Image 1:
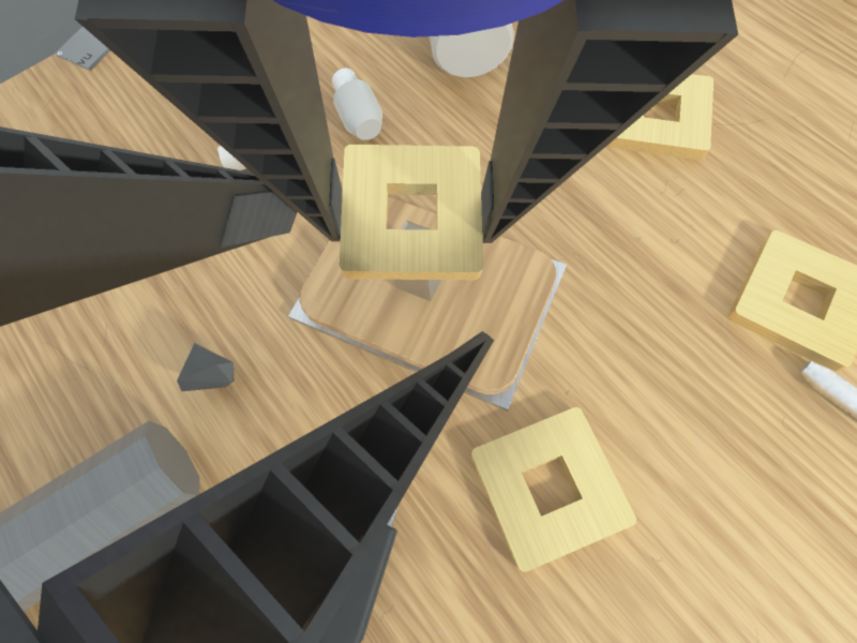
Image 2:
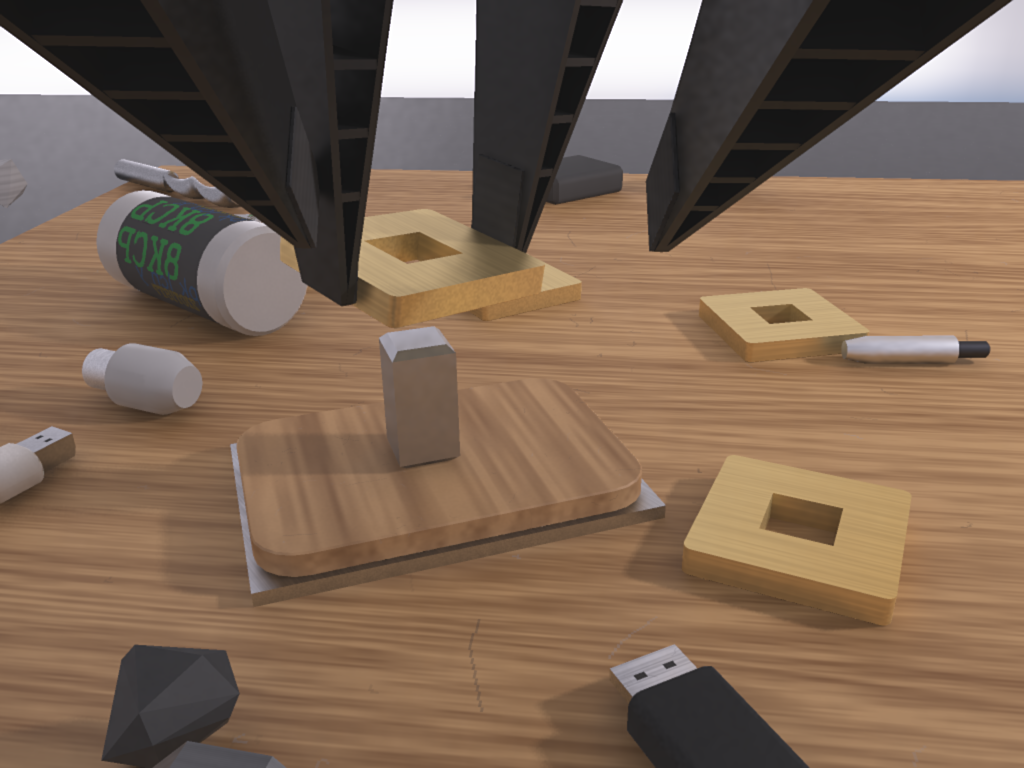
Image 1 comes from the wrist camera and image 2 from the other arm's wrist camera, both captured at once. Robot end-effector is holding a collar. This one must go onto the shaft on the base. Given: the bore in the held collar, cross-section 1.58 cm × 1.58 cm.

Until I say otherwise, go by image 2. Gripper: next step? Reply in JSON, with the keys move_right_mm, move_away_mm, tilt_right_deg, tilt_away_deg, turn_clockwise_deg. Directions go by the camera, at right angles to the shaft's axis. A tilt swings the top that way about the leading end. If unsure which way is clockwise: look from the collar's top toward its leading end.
{"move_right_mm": 0.3, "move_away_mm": 0.0, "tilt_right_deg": -8, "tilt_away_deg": 2, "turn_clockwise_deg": 25}
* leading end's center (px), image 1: (411, 216)
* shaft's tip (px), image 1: (415, 241)
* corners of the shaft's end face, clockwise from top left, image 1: (408, 223), (437, 233), (424, 260), (394, 249)
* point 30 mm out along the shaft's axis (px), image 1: (408, 189)
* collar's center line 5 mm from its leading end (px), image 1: (411, 209)
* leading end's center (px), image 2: (411, 276)
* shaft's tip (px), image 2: (416, 338)
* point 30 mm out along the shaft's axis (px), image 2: (408, 212)
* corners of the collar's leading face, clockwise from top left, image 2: (276, 259), (425, 234), (544, 293), (392, 330)
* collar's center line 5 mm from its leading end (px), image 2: (412, 255)
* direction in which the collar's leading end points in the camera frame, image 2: [-0.12, 0.88, 0.45]
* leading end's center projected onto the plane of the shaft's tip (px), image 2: (415, 338)
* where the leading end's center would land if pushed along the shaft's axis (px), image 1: (415, 241)

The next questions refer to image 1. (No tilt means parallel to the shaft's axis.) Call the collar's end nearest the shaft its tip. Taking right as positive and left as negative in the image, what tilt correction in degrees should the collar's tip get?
4°
